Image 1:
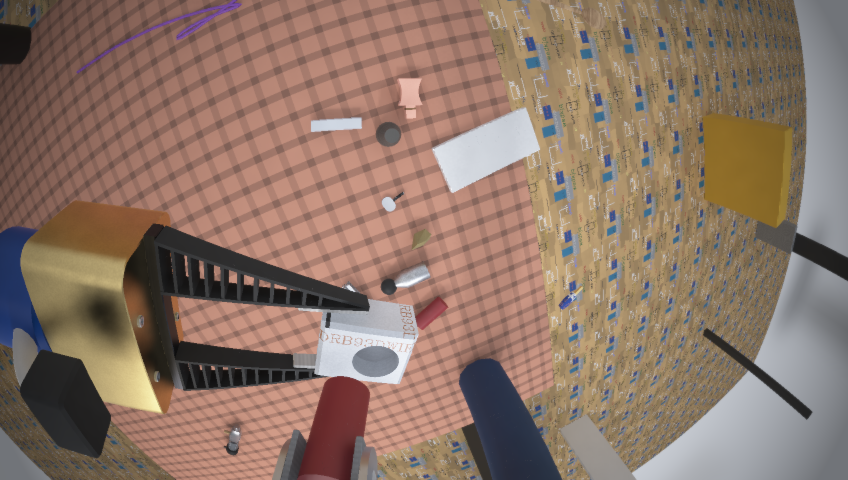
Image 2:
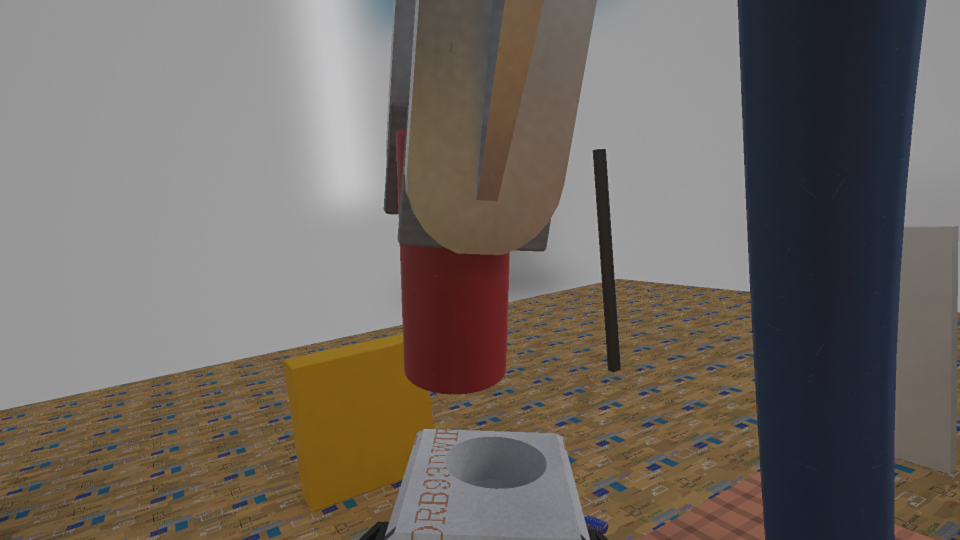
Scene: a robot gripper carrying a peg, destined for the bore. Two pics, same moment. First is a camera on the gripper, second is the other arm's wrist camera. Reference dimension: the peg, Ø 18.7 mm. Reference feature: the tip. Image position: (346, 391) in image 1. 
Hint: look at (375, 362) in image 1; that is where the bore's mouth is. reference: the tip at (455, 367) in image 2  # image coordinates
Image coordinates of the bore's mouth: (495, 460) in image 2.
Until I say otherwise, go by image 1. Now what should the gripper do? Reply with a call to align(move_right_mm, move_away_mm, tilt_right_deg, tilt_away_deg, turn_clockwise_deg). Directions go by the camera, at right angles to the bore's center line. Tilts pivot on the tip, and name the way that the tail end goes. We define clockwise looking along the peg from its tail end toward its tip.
align(12.9, 10.6, 9, 2, 0)
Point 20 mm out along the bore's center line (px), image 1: (378, 395)
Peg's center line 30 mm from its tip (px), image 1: (332, 456)
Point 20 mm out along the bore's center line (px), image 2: (497, 372)
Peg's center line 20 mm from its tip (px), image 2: (455, 263)
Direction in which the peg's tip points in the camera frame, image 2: [-0.01, 0.95, 0.32]
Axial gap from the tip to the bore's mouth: 26.0 mm
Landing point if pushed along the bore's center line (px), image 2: (453, 497)
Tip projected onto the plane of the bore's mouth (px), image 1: (347, 346)
